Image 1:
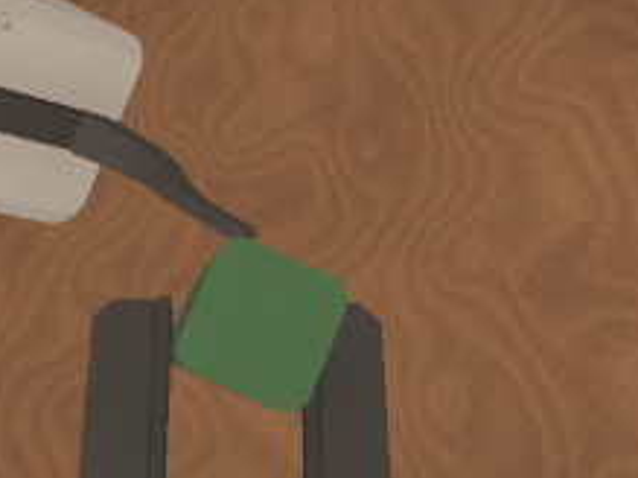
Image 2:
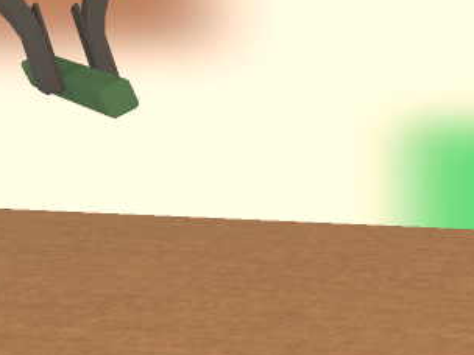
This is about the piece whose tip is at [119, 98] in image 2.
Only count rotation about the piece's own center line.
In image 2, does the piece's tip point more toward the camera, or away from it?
toward
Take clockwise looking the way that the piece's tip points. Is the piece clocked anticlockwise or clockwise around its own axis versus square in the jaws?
clockwise
